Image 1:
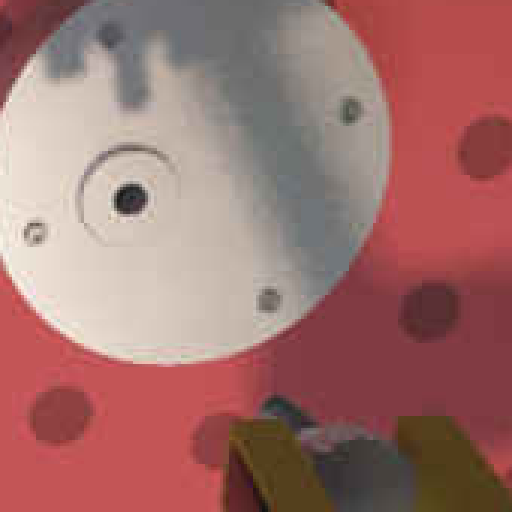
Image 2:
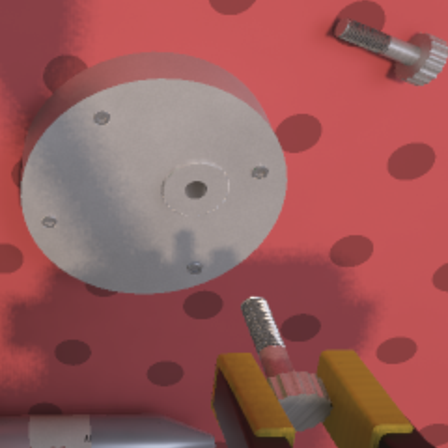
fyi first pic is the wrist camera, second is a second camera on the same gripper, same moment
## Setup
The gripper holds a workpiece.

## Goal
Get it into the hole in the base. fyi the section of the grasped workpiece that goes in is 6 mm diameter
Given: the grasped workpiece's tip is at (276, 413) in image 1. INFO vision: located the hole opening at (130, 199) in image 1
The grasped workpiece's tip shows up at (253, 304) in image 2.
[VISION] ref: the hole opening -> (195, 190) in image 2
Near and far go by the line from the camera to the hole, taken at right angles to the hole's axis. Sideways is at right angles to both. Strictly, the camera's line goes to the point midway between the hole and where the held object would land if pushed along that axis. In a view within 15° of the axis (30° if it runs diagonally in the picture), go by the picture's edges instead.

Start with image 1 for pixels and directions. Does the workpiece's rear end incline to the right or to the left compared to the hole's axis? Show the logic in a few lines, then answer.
Tip at (276, 413)
20 mm back along its center line: (332, 465)
If it were straight, that would be at (347, 482)
The difference has a component of 15.3 px to the left
At about 7.28 px/mm, that's 15.3 / 7.28 = 2.1 mm
Its rear end leans asin(2.1 / 20) = 6° that way, so its tip points to the right
Answer: left
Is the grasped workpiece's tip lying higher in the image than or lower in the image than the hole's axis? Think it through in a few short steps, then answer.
Tip at (276, 413), hole at (130, 199)
Gap along the axis ≈ 64.9 mm
Pushed straight in, it lands at (123, 260)
Its miss has a component of 61.6 px toward the bottom of the picture
Scale that way ≈ 4.92 px/mm
Offset = 61.6 / 4.92 = 12.5 mm
Answer: lower
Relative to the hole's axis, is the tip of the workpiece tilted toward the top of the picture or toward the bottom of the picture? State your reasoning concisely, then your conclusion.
Tip at (276, 413)
20 mm back along its center line: (332, 465)
If it were straight, that would be at (347, 482)
The difference has a component of 17.7 px toward the top of the picture
At about 6.94 px/mm, that's 17.7 / 6.94 = 2.6 mm
Its rear end leans asin(2.6 / 20) = 7° that way, so its tip points toward the bottom of the picture
Answer: down
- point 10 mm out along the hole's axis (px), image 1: (149, 215)
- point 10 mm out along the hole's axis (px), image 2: (201, 209)
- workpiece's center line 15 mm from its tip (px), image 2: (274, 358)
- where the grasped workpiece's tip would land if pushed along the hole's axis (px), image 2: (204, 155)
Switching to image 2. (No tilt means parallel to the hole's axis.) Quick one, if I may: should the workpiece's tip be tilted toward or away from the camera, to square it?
Away
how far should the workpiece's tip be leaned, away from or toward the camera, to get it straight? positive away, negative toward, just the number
+9°
